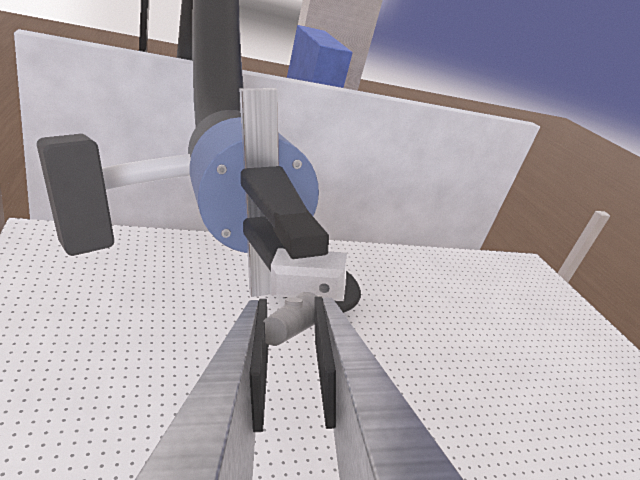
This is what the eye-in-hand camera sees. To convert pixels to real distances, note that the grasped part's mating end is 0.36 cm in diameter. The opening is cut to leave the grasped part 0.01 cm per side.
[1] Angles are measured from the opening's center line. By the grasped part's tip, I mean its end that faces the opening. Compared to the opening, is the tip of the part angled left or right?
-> Right.

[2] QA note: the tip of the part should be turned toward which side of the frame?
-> Left

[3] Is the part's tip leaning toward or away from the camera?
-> It's leaning away from the camera.

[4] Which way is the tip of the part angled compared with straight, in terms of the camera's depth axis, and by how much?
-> Away from the camera, 16°

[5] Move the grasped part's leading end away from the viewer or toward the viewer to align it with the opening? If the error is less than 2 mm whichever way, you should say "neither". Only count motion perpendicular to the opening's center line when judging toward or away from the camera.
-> away

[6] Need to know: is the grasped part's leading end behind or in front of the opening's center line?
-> in front
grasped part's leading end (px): [320, 300]
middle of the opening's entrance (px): [324, 288]
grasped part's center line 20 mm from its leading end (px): [297, 315]
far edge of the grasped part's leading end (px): [318, 305]
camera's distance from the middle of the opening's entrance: 16.6 cm
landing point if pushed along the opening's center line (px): [324, 279]
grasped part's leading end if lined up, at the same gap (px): [320, 309]
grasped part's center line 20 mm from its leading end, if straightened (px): [312, 337]
